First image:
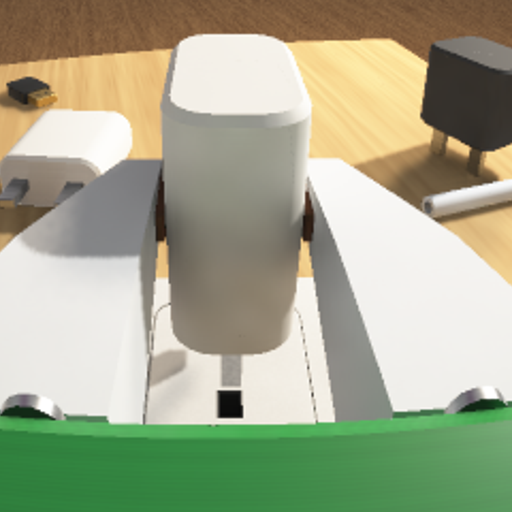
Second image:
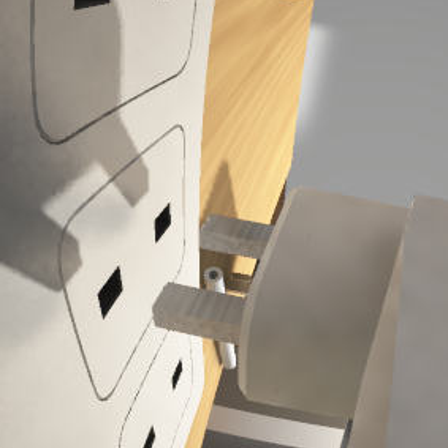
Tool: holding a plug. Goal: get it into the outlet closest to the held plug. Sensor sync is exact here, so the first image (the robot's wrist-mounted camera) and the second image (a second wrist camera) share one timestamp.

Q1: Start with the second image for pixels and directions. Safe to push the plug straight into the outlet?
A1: Yes. It's lined up and straight, so slide it straight in.
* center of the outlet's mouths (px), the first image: [228, 367]
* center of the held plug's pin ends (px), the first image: [229, 339]
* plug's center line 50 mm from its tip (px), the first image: [233, 123]
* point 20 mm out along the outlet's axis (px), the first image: [230, 299]
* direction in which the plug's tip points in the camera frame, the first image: [0.00, 0.86, 0.51]
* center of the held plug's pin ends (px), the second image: [183, 262]
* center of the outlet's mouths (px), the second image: [138, 253]
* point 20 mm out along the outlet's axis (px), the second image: [244, 275]
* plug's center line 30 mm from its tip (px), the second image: [353, 296]
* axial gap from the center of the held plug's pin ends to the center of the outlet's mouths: 8.8 mm
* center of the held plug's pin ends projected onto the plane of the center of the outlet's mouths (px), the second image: [138, 253]
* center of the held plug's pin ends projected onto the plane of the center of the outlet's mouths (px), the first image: [228, 367]
